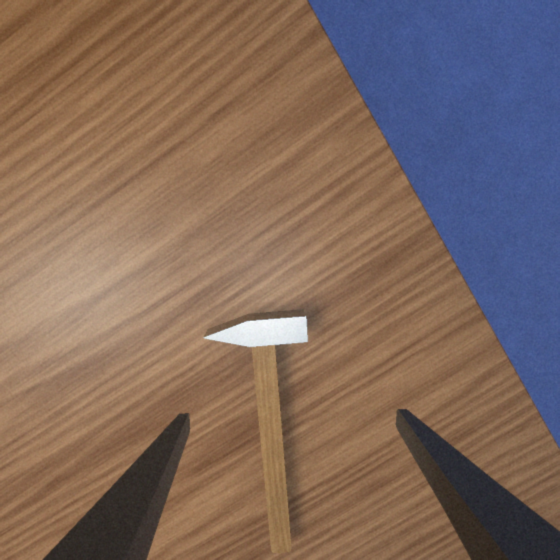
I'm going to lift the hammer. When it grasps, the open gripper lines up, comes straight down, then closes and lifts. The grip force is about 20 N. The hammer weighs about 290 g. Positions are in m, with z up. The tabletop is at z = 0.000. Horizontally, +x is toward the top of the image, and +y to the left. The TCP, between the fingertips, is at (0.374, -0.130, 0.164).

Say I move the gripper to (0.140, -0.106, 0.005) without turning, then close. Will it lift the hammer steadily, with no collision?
No.

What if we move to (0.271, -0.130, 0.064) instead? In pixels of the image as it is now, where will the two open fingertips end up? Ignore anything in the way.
(228, 463) and (336, 460)

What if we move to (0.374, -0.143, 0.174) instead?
(220, 437) and (441, 432)

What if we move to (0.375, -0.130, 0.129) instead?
(206, 375) and (369, 373)

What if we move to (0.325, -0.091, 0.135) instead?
(129, 475) and (292, 471)
